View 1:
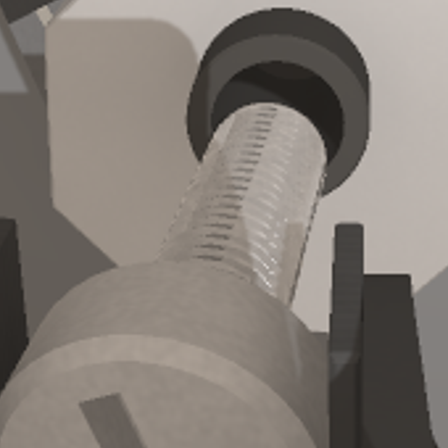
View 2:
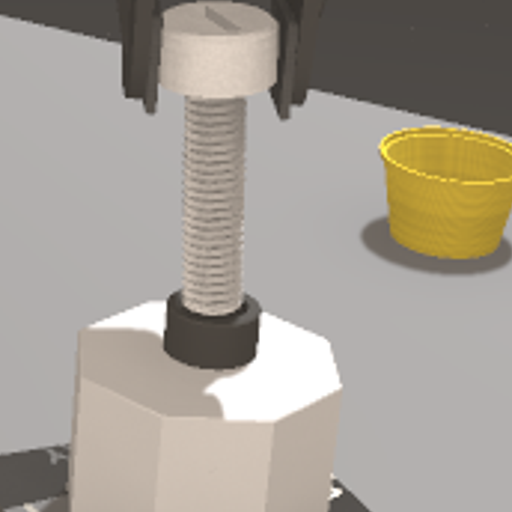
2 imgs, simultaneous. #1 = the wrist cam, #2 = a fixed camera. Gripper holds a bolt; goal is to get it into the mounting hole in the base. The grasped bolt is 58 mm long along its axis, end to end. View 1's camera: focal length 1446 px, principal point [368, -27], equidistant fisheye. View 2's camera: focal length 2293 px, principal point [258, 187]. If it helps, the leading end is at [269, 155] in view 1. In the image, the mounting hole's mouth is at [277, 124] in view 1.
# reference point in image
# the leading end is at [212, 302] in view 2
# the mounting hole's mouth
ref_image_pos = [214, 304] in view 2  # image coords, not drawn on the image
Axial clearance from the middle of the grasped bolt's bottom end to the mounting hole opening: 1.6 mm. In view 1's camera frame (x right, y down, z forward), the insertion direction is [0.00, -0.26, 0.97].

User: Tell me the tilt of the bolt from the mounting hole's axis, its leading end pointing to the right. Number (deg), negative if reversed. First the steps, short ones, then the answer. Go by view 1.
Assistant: Leading end at [269, 155]
50 mm back along its center line: [171, 430]
If it were straight, that would be at [223, 431]
The difference has a component of 51.4 px to the left
At about 14.6 px/mm, that's 51.4 / 14.6 = 3.5 mm
Its rear end leans asin(3.5 / 50) = 4° that way, so its leading end points to the right
=> 4
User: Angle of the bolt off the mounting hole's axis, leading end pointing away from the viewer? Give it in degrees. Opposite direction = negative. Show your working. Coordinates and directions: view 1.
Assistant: Leading end at [269, 155]
50 mm back along its center line: [171, 430]
If it were straight, that would be at [223, 431]
The difference has a component of 9.0 px away from the viewer
At about 11.9 px/mm, that's 9.0 / 11.9 = 0.8 mm
Its rear end leans asin(0.8 / 50) = 1° that way, so its leading end points toward the viewer
=> -1
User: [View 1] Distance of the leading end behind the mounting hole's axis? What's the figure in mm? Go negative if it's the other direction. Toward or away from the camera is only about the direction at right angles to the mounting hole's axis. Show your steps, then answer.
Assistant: View 1: leading end at [269, 155], mounting hole at [277, 124]
View 2: leading end at [212, 302], mounting hole at [214, 304]
Let g be the gap along the axis, d the offset away from view 1's camera, and s the offset to the right in view 1
s ≈ -0.3 mm
In view 1 it looks 3.2 mm out along the axis: 0.37 g + 0.93 d = 3.2
In view 2 it looks 0.3 mm out along the axis: 0.91 g - 0.42 d - 0.01 s = 0.3
Solving: g = 1.6 mm, d = 2.8 mm
=> 2.8
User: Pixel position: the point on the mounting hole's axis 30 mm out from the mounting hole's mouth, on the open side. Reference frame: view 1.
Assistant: [255, 257]
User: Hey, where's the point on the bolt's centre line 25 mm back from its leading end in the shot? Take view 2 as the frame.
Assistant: [214, 183]
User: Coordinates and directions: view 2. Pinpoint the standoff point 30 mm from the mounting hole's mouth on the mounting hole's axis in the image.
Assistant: [227, 161]
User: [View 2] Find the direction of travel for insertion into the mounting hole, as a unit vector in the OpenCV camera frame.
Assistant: [-0.09, 0.92, 0.37]
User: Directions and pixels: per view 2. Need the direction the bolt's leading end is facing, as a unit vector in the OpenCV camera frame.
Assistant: [-0.02, 0.92, 0.38]
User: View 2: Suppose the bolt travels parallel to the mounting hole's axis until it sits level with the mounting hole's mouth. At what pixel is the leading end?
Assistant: [211, 310]
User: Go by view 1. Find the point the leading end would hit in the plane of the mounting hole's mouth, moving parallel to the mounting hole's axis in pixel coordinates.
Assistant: [270, 149]
